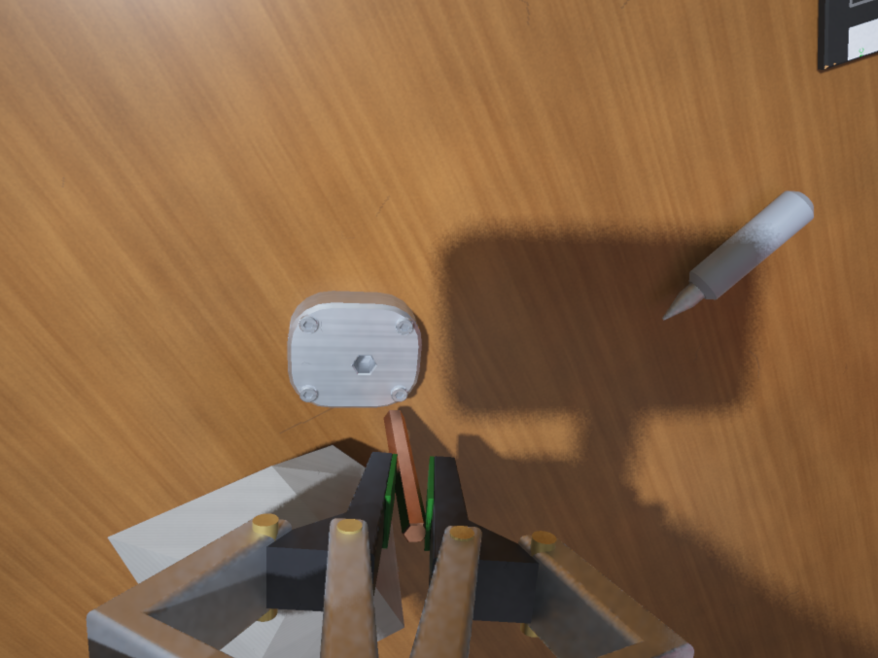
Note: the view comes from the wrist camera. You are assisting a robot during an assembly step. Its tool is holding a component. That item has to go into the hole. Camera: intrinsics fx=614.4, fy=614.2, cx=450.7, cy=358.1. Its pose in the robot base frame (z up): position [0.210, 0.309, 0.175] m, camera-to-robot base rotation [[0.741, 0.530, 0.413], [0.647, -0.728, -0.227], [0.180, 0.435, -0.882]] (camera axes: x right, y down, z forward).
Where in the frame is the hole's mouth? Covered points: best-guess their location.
(364, 365)
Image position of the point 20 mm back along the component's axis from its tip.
(401, 457)
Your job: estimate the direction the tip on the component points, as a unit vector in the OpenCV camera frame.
[-0.18, -0.44, 0.88]
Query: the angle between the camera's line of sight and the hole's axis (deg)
27
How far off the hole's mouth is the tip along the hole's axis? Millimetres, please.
1.0 mm
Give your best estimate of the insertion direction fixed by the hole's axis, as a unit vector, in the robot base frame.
[0.00, 0.00, -1.00]
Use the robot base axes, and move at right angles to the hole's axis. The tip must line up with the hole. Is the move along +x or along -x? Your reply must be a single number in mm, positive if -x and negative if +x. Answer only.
16.7
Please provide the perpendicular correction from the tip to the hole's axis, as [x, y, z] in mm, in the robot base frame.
[-16.7, 8.0, 0.0]
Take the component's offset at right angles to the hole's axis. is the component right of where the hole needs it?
yes
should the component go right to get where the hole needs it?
no
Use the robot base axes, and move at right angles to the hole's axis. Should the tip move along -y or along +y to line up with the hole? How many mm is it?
8.0 mm +y
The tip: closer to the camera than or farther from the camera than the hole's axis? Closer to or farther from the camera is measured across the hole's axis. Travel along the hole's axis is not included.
farther
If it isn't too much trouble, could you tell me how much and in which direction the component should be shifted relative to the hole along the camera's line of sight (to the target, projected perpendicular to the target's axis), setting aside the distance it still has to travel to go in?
17.6 mm toward the camera
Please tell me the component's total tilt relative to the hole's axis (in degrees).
0
